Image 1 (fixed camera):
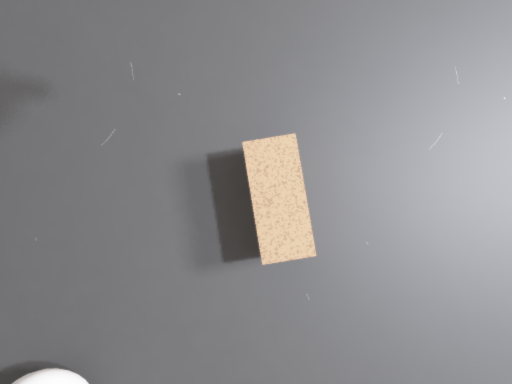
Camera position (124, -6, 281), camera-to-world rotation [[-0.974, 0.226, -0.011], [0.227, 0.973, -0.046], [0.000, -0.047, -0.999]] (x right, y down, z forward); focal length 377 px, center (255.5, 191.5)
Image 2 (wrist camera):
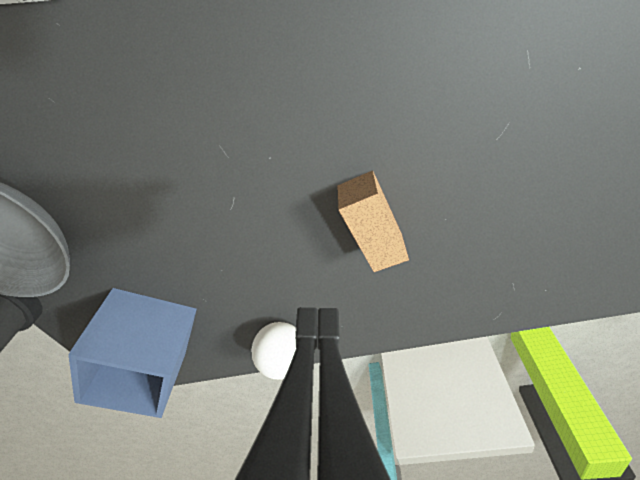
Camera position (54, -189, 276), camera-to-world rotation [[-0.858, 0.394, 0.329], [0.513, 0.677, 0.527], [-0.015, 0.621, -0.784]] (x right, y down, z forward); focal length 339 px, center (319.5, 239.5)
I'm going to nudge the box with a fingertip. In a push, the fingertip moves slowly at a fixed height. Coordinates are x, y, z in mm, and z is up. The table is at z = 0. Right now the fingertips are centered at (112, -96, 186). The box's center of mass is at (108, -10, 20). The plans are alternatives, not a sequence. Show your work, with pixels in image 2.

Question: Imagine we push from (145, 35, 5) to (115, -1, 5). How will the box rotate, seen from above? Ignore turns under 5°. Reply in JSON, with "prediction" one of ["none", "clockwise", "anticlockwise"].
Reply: Center of mass: (373, 222)
Path: (358, 258) to (369, 222)
The line of the push goes through the center of mass.
The fingertip meets that side 54° from head-on, so it slides along it, and the force ends up right of the center of mass.
That turns it counterclockwise.
Answer: {"prediction": "anticlockwise"}

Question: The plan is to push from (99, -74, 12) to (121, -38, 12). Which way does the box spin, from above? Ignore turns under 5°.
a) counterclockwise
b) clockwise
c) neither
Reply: Center of mass: (373, 222)
Path: (348, 158) to (345, 201)
Looking along the push, its line passes 26 mm right of the center of mass.
Pushing on the right turns it counterclockwise.
Answer: a
